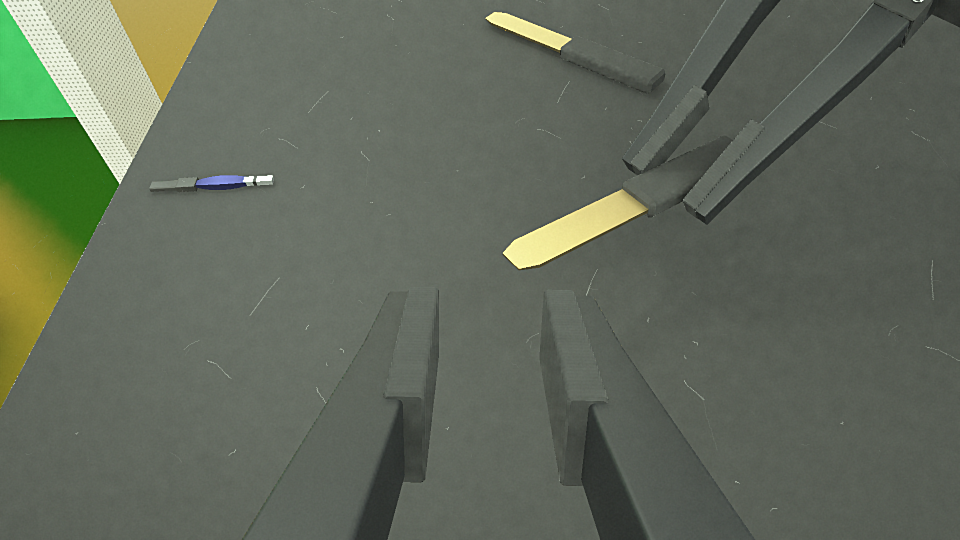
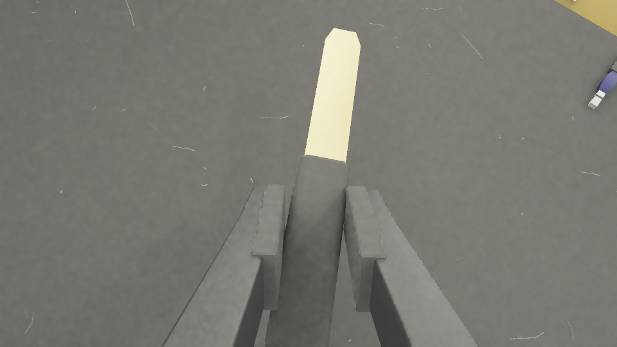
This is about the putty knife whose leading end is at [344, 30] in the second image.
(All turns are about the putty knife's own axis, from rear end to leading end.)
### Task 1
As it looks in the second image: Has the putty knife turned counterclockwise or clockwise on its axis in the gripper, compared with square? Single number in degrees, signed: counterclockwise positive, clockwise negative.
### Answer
-6

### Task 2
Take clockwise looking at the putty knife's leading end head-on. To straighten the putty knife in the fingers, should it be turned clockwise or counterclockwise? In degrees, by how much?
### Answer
6° clockwise

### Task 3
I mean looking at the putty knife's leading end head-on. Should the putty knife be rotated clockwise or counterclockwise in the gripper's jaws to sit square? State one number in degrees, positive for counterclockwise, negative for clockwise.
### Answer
-6
